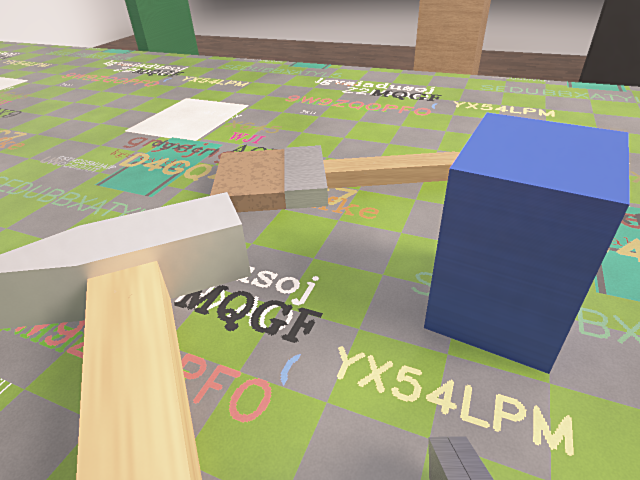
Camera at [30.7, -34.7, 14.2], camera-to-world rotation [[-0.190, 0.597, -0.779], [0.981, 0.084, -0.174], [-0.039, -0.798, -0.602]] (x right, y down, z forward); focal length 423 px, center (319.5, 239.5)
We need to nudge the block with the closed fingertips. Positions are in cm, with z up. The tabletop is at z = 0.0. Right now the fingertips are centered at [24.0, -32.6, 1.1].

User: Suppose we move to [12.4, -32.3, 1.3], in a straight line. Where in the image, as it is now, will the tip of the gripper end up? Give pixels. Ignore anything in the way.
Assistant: [443, 230]

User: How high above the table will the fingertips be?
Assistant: 1.3 cm

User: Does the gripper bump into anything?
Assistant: Yes
